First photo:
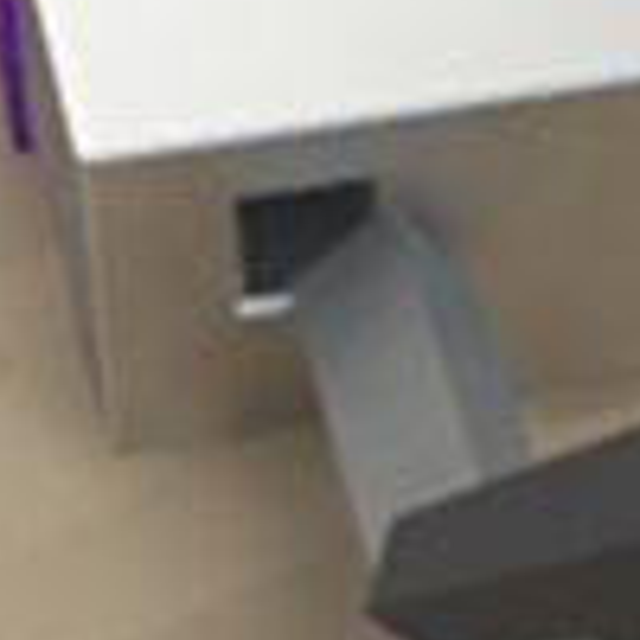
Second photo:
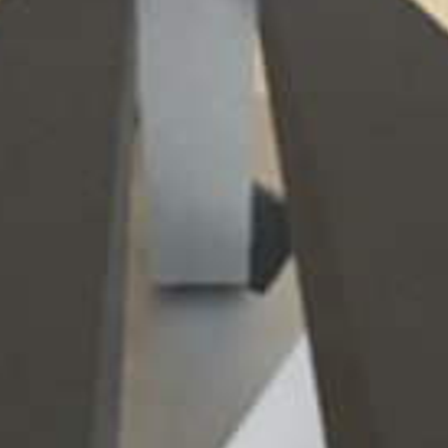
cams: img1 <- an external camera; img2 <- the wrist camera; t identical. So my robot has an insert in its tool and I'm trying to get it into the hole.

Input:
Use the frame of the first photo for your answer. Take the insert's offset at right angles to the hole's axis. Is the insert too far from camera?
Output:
Yes

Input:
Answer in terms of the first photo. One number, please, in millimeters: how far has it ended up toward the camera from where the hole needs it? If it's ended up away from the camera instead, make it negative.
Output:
-3.5 mm

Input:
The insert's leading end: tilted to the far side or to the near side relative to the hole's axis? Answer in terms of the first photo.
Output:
far side

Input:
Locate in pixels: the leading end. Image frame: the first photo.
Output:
(380, 282)

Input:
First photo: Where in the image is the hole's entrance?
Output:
(310, 244)

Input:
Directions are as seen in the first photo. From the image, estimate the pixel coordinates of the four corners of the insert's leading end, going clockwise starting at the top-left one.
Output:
(286, 285), (389, 204), (472, 279), (370, 357)

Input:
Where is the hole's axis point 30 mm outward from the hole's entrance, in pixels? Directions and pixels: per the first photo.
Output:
(396, 541)

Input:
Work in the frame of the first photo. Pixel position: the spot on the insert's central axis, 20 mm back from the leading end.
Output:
(437, 460)

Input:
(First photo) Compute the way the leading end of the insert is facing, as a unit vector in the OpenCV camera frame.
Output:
[-0.23, -0.66, 0.72]

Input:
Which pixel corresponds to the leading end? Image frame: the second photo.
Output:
(197, 239)

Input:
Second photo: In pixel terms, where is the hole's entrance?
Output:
(247, 230)

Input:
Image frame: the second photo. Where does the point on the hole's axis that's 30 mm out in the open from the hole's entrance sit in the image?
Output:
(231, 29)

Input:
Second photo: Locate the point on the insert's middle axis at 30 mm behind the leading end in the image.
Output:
(196, 46)

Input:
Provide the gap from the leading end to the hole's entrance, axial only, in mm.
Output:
1.8 mm

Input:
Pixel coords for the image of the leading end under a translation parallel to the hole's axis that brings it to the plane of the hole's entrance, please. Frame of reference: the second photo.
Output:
(199, 250)

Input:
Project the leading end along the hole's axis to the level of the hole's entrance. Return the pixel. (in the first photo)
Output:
(374, 265)

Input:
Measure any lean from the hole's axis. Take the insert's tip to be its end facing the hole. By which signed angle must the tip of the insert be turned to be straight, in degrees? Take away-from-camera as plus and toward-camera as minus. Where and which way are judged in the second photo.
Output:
-3°

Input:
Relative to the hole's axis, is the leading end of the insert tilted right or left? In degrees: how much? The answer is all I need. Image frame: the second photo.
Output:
left, 3°

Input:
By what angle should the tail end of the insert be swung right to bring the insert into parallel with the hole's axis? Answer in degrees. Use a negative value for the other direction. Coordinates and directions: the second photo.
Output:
-3
